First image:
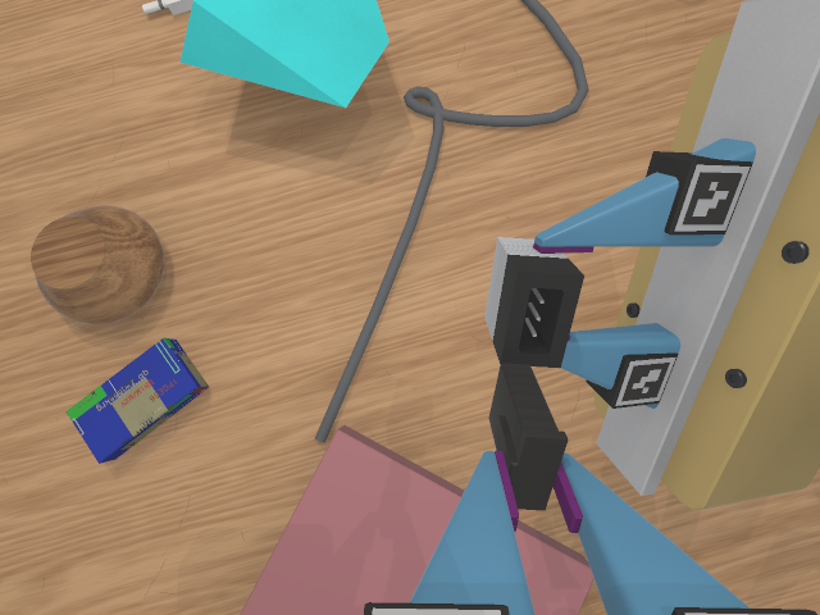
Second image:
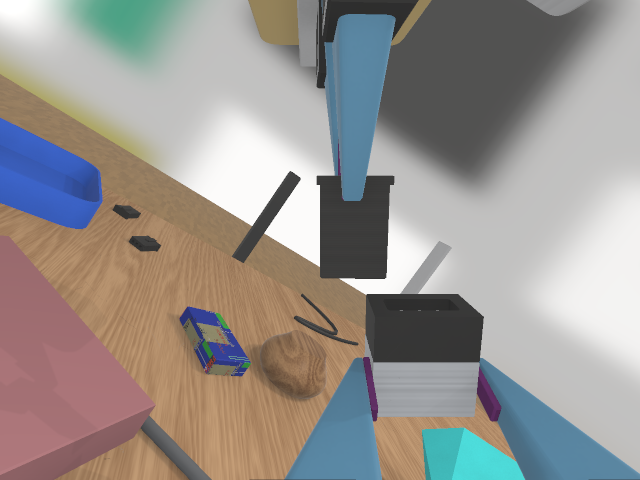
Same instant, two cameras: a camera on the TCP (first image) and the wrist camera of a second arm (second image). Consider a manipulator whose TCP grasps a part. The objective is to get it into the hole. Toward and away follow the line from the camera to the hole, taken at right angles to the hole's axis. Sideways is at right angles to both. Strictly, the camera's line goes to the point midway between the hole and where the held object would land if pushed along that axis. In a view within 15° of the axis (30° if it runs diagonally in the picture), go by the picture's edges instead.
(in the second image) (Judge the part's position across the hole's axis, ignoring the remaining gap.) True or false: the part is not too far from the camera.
False
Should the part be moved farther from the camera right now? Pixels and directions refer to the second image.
No
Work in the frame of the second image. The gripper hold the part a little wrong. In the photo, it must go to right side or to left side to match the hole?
Right side
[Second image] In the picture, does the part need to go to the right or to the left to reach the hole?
It needs to go to the right.
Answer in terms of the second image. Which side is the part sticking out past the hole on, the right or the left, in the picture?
left
